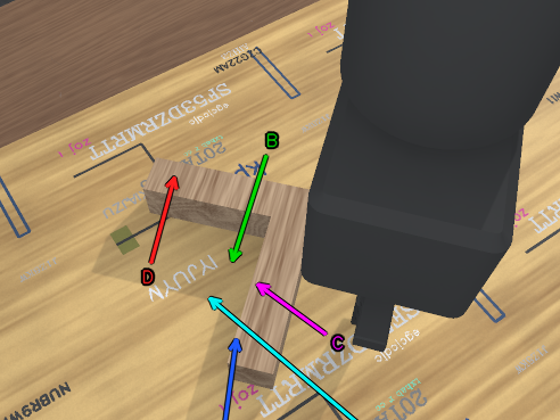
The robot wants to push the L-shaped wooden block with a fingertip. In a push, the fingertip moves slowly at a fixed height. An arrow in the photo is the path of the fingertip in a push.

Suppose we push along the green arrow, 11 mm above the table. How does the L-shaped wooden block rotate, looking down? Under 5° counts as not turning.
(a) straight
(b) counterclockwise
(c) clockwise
b
